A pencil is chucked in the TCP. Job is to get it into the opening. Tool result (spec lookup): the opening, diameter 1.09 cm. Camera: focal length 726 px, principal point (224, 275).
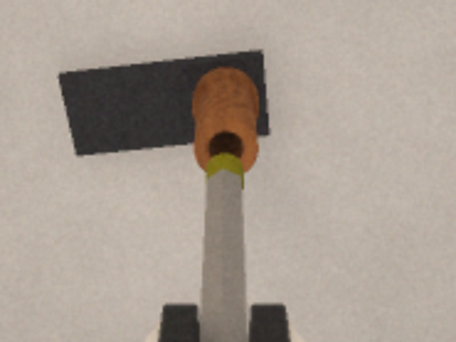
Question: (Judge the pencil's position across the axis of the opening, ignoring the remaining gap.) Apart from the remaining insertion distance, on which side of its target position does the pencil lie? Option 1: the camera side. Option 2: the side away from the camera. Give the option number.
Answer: 1

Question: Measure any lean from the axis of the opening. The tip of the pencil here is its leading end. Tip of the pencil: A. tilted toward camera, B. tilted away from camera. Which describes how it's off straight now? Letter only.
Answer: A
